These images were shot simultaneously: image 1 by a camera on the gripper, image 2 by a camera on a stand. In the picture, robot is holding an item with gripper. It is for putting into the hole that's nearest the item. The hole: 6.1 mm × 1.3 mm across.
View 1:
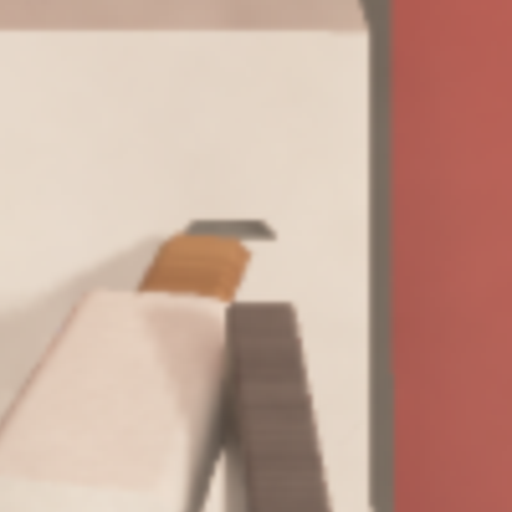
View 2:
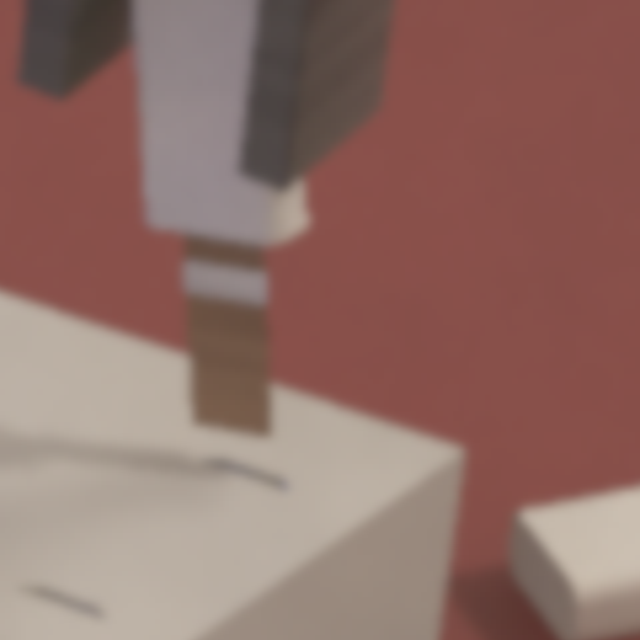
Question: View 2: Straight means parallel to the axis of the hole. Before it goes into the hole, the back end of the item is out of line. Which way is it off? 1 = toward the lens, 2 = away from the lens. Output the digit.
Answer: 2

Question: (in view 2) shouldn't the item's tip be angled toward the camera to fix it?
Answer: no

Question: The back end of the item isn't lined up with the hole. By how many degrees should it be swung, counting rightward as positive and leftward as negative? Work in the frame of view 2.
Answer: +9.5°

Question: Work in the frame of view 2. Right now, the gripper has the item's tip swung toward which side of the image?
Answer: Right

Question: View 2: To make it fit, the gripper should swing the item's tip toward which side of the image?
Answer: Left

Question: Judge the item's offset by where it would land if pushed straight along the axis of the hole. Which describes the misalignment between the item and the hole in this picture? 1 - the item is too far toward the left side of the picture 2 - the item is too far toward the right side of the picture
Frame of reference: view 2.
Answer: 1
